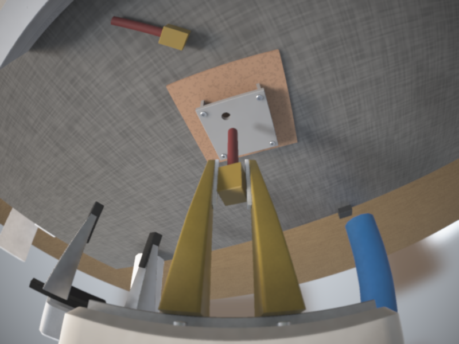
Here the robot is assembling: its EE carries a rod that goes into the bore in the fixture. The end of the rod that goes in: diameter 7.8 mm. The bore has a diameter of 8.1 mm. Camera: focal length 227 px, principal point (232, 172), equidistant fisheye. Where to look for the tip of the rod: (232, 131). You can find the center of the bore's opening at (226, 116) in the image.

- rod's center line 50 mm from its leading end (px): (232, 177)
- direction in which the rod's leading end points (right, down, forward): [0.00, -0.70, 0.71]
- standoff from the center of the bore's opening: 21.6 mm
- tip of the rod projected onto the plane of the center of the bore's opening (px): (231, 117)
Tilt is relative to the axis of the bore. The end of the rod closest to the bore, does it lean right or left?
It leans right.
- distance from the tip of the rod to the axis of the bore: 5.2 mm
